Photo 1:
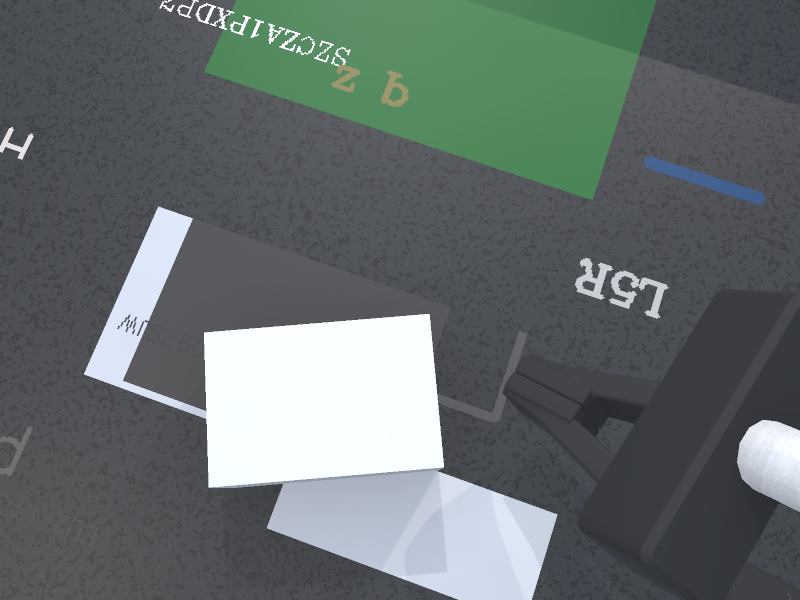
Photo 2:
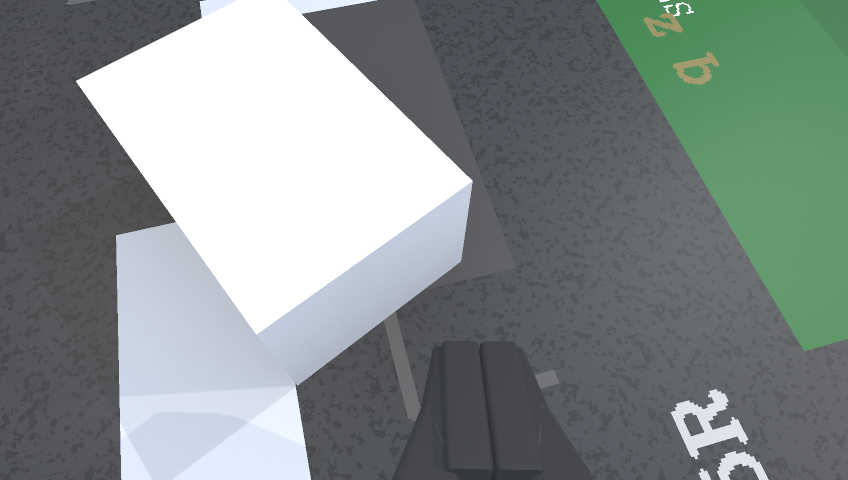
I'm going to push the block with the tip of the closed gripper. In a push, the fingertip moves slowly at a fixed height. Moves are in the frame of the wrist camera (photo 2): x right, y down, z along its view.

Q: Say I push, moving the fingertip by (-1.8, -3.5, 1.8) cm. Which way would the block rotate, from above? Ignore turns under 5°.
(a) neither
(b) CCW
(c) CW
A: b

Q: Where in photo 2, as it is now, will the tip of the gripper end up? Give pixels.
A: (386, 205)

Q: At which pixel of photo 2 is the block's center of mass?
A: (283, 178)

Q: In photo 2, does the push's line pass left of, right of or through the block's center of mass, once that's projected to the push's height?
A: Right of it

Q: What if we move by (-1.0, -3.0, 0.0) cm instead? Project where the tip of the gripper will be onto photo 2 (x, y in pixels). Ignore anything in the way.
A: (421, 230)

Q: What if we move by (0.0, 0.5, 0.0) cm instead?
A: (476, 413)

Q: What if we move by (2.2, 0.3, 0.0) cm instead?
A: (592, 399)
